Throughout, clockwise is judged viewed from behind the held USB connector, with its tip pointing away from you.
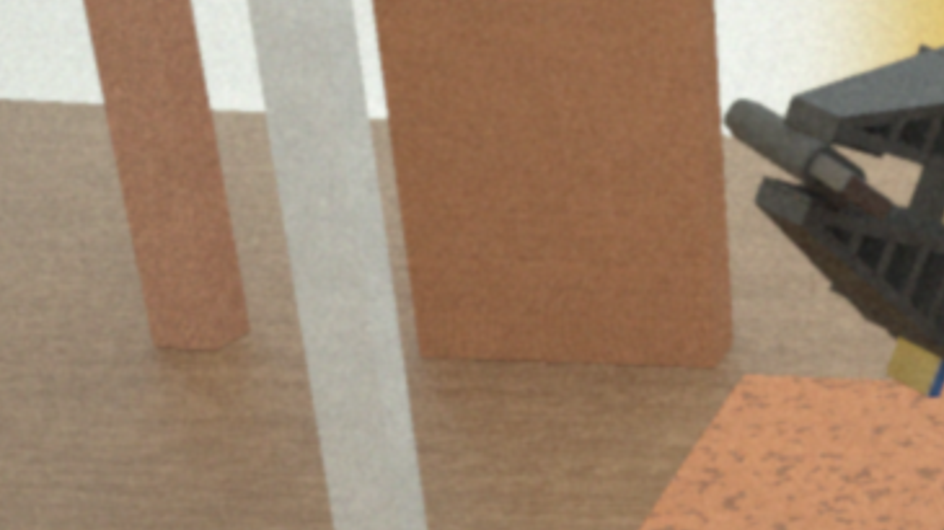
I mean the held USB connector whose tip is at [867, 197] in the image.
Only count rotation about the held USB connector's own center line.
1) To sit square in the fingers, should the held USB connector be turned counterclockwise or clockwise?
Clockwise
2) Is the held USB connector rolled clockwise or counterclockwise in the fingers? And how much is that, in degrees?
15° counterclockwise
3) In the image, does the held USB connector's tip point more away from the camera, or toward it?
Toward
